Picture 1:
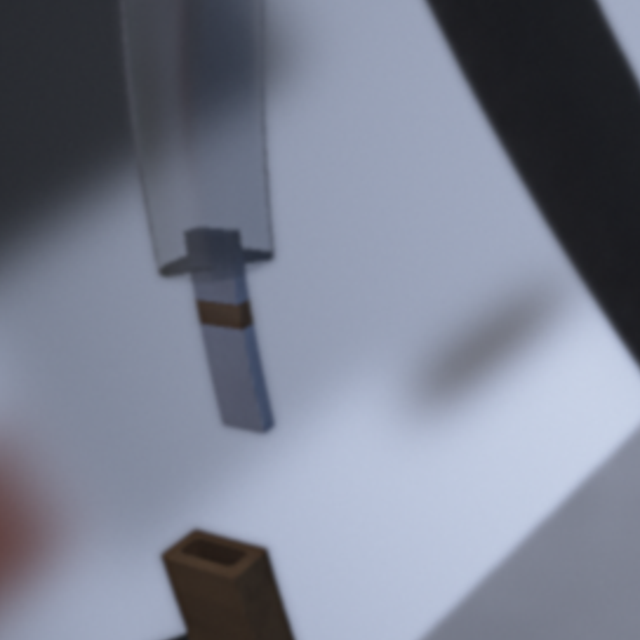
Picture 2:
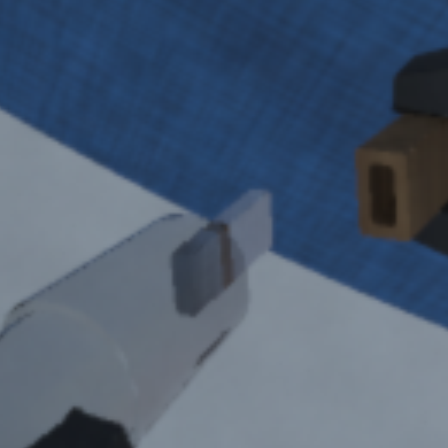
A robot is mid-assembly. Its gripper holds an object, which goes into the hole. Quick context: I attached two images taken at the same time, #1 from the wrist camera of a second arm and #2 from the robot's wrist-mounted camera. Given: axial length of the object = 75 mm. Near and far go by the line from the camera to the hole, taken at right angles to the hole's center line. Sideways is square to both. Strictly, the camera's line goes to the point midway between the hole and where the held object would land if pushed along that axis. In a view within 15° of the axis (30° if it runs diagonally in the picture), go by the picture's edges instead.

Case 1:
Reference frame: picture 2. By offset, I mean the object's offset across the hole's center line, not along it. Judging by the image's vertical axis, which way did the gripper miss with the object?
Up
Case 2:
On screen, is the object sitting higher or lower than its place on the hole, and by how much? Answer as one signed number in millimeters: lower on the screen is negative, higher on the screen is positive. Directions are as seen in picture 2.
+6 mm
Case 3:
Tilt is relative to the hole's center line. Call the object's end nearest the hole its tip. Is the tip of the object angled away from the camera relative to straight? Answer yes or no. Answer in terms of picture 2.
yes
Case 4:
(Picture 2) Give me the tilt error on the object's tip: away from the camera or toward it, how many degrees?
Away from the camera, 2°
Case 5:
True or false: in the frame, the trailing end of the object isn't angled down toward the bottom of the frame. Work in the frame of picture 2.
False
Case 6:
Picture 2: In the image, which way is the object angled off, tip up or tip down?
Tip up
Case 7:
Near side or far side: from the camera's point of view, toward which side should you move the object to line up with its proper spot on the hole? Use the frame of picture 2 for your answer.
Near side
